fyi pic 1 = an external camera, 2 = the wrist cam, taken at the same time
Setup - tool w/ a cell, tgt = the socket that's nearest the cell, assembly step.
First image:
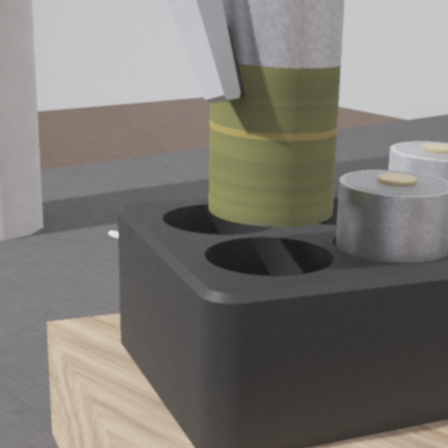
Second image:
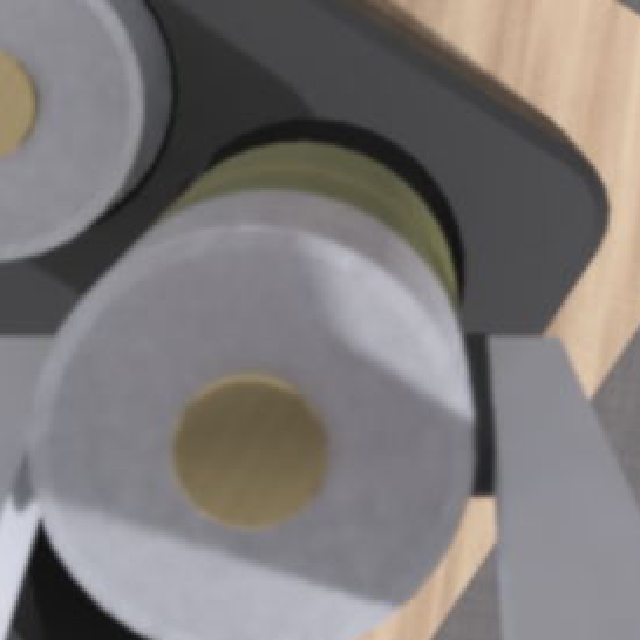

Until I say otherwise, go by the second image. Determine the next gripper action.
It's lined up and straight, so slide it straight in.
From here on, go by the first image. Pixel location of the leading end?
[271, 211]
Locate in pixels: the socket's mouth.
[269, 255]
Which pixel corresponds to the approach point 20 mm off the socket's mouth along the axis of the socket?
[272, 183]
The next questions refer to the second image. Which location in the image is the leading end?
[301, 295]
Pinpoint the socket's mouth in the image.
[311, 271]
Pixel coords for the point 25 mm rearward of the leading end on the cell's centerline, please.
[284, 344]
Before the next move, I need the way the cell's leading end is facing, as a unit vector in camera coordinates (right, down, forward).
[0.00, -0.11, 0.99]
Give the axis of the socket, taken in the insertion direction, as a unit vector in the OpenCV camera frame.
[0.00, -0.12, 0.99]
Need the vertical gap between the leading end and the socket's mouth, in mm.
12.3
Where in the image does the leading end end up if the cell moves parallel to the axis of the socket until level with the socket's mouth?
[307, 274]
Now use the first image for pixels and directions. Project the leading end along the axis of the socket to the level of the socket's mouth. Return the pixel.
[269, 254]
